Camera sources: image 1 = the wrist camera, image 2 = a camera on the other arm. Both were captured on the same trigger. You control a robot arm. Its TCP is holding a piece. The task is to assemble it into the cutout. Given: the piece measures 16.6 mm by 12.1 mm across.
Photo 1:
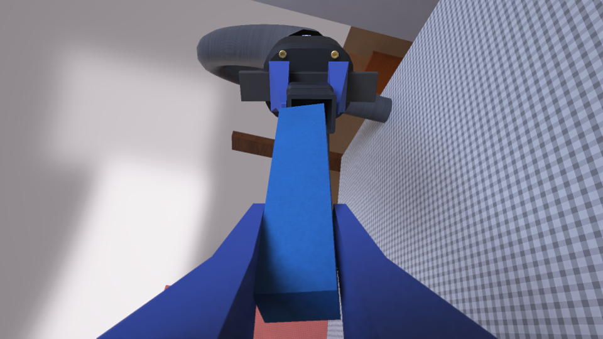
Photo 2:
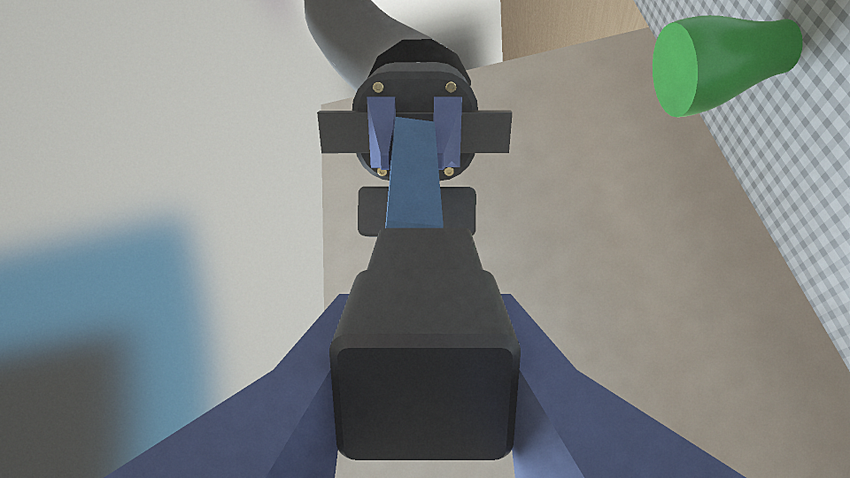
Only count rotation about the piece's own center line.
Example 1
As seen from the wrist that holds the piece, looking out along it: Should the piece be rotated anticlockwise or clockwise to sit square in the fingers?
clockwise
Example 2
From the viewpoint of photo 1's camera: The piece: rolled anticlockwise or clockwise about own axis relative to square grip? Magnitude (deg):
anticlockwise, 8 degrees
